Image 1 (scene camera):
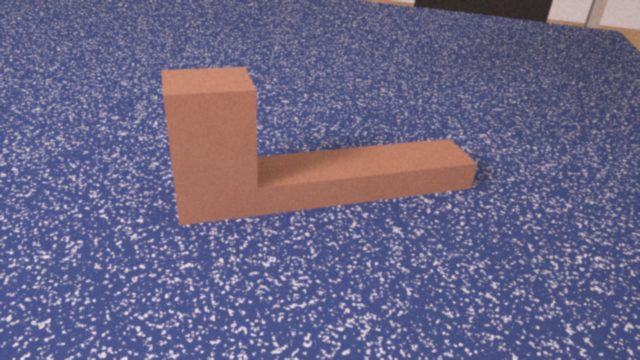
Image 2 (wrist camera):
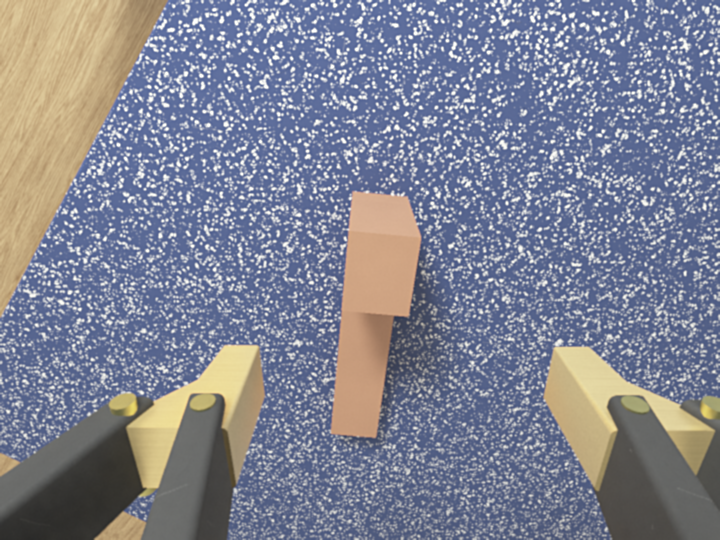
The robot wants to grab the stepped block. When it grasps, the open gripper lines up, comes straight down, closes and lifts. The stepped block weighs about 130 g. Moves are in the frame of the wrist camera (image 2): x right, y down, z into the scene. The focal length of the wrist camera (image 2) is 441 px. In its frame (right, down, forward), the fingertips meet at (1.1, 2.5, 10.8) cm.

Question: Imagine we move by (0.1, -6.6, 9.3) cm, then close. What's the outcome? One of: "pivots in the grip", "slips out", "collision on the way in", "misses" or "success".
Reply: misses

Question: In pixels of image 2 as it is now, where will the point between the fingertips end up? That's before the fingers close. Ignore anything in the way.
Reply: (385, 180)
